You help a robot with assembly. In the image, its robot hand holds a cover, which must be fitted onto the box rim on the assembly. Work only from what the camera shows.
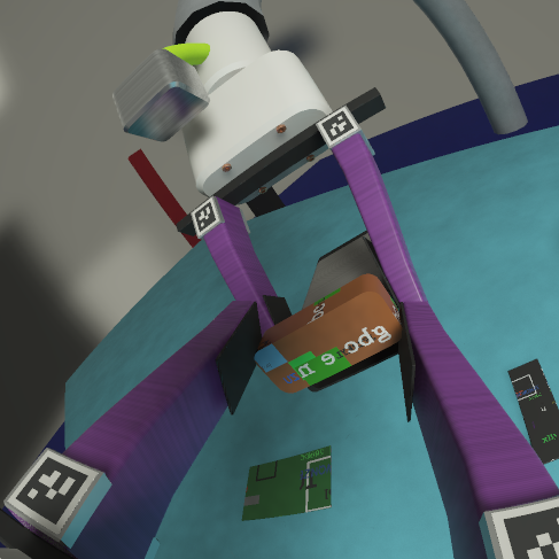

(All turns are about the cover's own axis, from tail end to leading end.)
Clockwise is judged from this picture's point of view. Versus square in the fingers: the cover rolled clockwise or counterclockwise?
Counterclockwise
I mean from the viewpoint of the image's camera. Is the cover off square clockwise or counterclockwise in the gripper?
Counterclockwise
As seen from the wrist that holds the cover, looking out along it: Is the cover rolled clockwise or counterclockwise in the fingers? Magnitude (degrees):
Counterclockwise, 31 degrees
